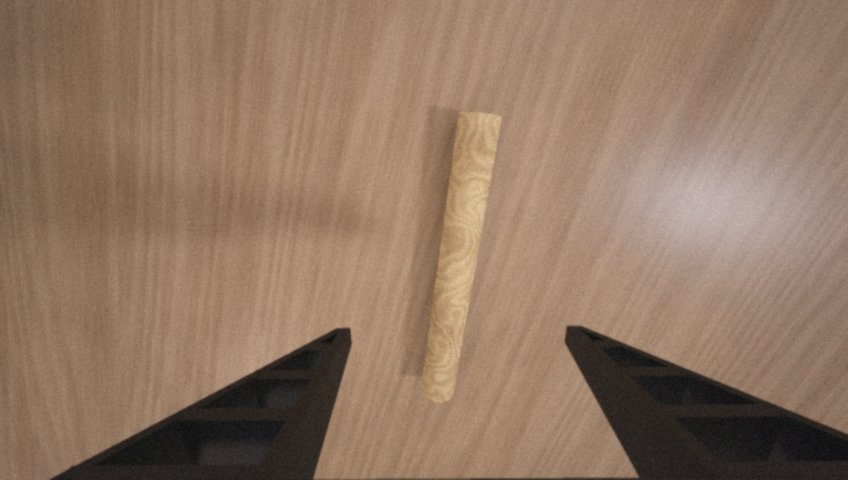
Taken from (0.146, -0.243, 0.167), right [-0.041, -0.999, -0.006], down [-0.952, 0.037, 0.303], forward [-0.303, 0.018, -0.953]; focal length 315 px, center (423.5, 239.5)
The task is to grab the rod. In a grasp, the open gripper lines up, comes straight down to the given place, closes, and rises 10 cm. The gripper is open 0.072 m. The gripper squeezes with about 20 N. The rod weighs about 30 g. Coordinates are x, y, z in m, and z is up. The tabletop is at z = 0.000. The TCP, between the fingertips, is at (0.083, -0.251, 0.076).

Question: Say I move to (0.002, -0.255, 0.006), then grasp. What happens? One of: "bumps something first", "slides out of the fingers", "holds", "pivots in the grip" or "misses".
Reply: holds

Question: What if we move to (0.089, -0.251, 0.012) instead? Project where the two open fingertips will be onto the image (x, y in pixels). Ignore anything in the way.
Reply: (377, 254) and (515, 252)

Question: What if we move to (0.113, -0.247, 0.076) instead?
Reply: (328, 254) and (562, 251)

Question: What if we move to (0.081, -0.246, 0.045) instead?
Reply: (356, 297) and (522, 296)

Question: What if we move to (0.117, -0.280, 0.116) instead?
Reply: (440, 300) and (844, 295)
